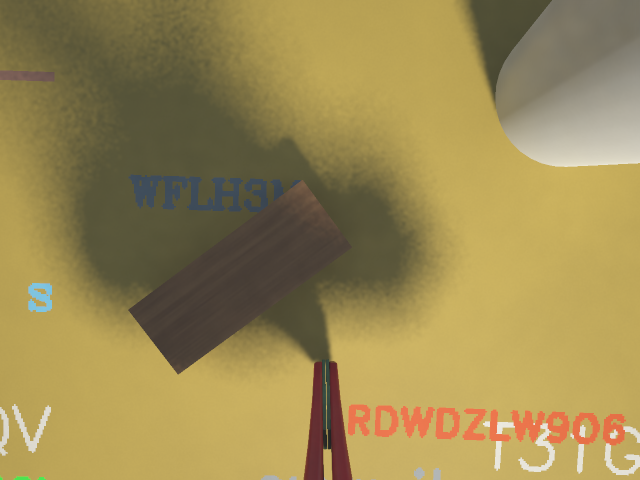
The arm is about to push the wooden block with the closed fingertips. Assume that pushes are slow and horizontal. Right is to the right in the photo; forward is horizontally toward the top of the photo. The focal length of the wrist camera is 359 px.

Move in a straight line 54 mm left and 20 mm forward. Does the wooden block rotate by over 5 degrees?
Yes.

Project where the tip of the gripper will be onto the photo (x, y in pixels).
(173, 313)

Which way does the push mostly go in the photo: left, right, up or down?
left

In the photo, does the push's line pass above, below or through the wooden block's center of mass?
Below it
